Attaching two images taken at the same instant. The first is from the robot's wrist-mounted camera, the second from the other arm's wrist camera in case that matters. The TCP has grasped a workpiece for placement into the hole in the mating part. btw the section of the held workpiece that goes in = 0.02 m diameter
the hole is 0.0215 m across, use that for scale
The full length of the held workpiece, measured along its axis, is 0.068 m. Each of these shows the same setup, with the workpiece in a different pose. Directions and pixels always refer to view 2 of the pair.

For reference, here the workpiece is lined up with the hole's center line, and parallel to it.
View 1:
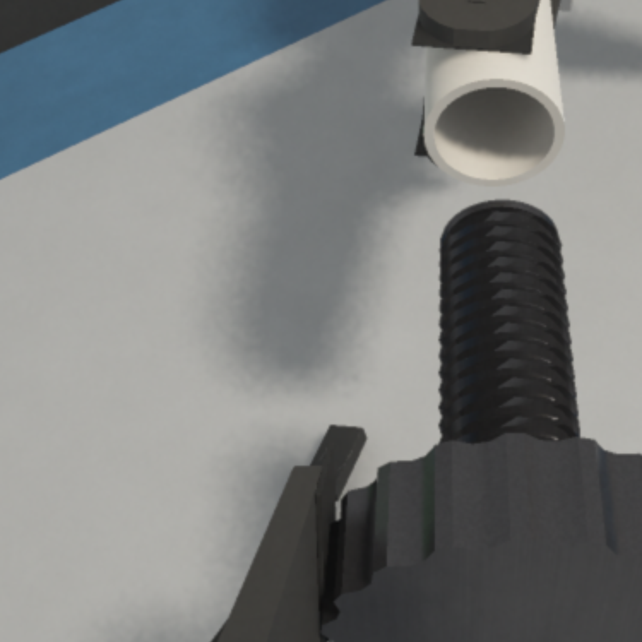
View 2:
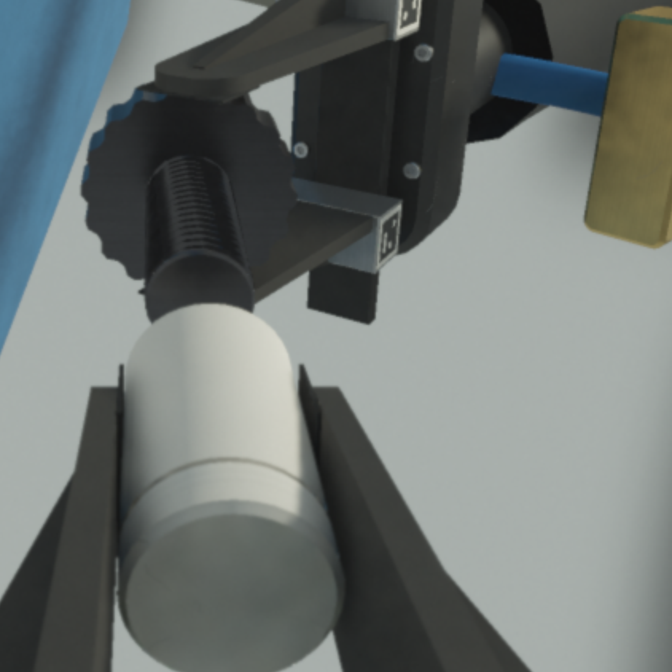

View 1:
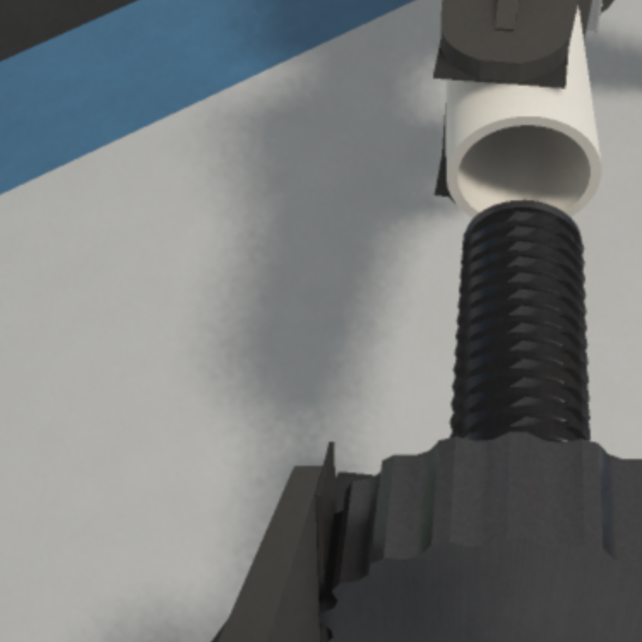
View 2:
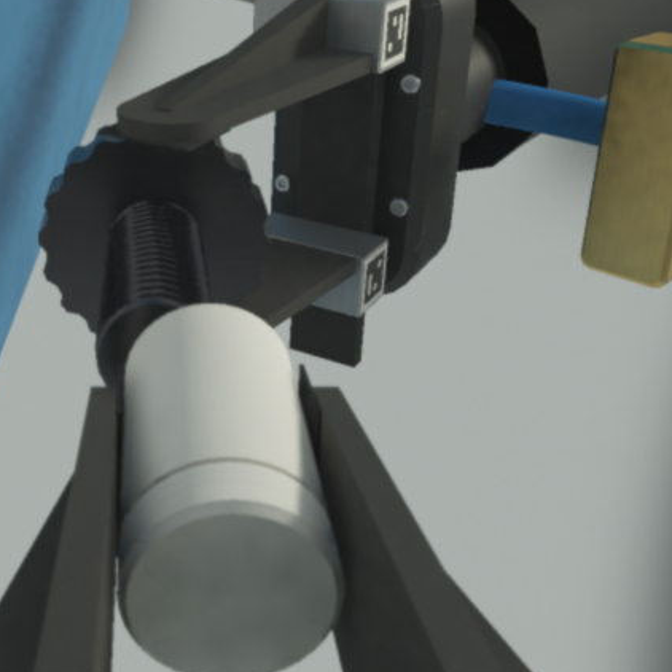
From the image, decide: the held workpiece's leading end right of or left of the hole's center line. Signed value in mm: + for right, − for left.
-7.7
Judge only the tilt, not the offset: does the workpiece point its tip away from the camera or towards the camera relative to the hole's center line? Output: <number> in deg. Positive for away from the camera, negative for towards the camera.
-3.5
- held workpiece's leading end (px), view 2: (156, 357)
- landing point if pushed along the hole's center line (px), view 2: (157, 379)
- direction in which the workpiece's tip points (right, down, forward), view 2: [0.00, 0.31, -0.95]

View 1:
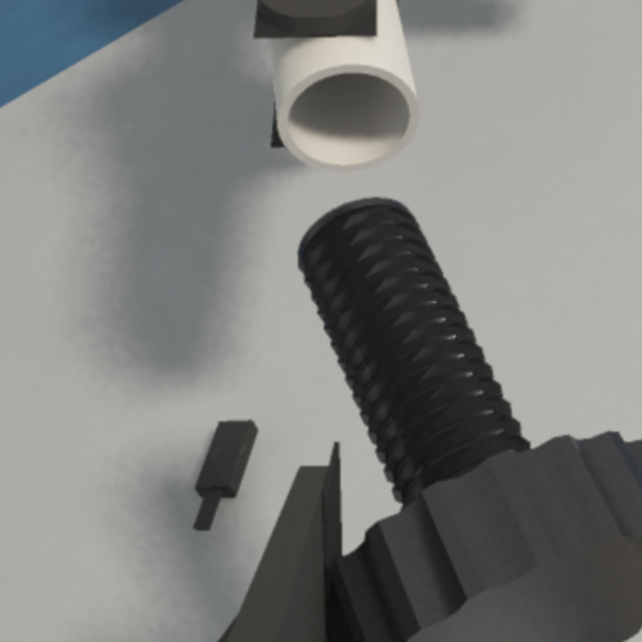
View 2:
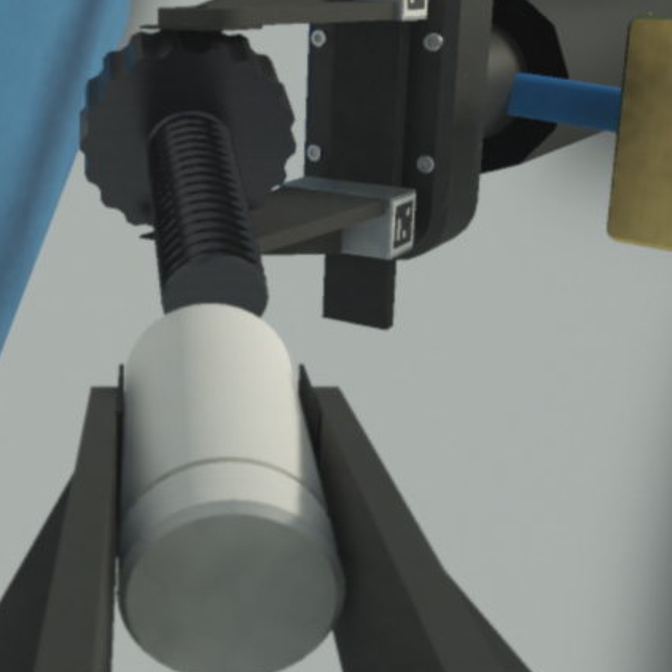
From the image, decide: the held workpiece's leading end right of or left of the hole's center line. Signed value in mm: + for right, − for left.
+2.7
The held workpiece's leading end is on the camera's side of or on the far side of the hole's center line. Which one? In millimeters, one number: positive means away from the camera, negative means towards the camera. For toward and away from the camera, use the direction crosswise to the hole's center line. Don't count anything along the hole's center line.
+2.5
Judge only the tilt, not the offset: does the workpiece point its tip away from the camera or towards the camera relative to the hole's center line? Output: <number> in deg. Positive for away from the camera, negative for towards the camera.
+13.3
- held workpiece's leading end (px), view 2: (215, 301)
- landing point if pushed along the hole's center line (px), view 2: (227, 390)
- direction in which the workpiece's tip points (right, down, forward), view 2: [0.06, 0.57, -0.82]

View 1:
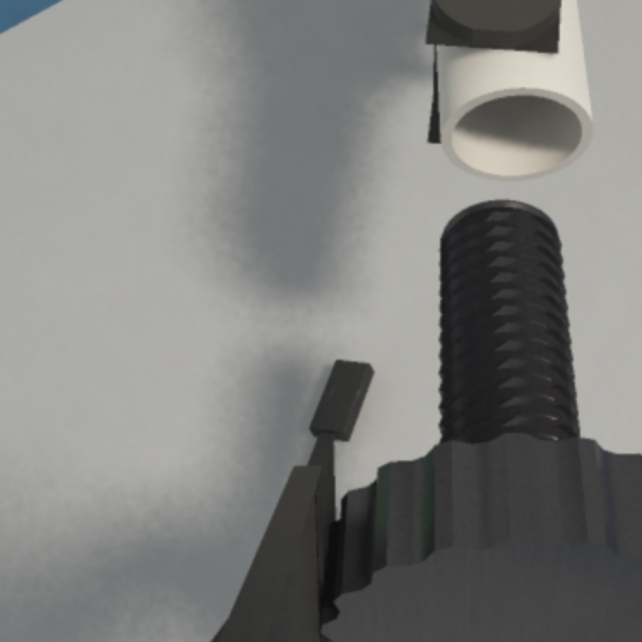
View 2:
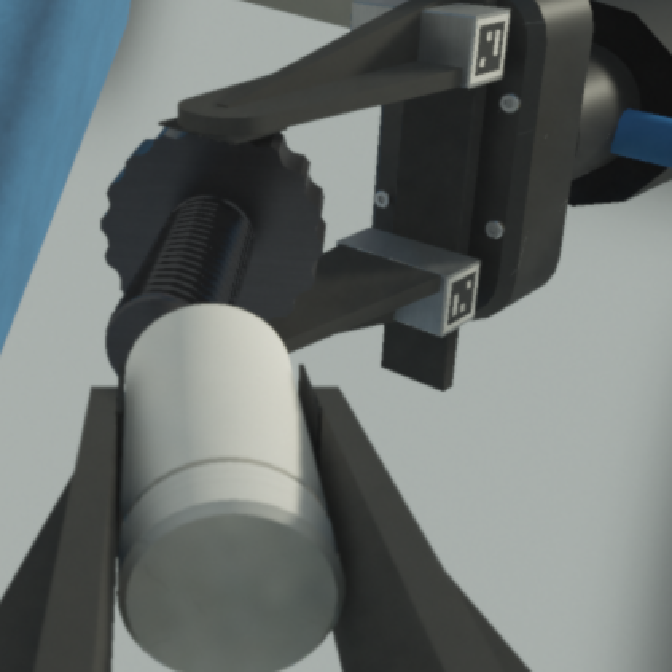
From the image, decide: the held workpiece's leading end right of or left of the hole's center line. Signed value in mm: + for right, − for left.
-7.2
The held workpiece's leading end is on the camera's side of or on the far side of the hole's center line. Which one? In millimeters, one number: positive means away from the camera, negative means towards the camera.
+3.0
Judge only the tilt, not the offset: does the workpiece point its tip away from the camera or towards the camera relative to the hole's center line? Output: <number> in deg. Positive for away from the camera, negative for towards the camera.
-2.7
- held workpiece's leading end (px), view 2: (160, 349)
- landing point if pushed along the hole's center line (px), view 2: (161, 398)
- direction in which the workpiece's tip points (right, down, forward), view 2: [-0.20, 0.33, -0.92]

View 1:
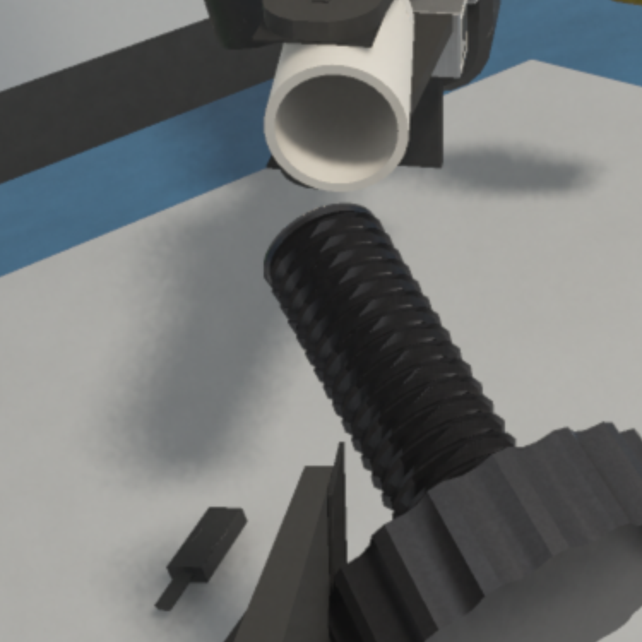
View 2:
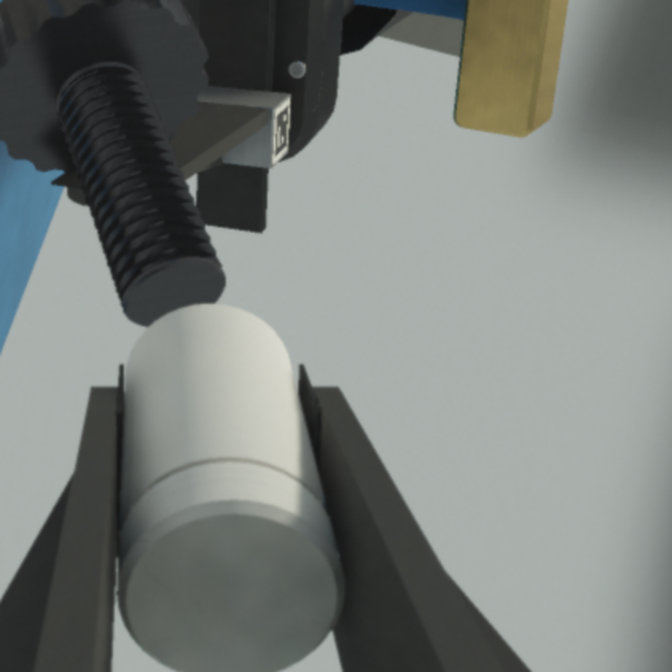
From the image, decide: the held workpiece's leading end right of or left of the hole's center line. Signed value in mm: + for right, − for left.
-4.2
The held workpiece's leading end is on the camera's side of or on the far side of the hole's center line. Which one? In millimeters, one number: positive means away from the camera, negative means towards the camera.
+0.2
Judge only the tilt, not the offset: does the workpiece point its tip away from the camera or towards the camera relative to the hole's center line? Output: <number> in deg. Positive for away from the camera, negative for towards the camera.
+29.5
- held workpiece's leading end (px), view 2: (175, 297)
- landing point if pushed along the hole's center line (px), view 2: (180, 381)
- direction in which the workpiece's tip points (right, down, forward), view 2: [0.28, 0.74, -0.62]
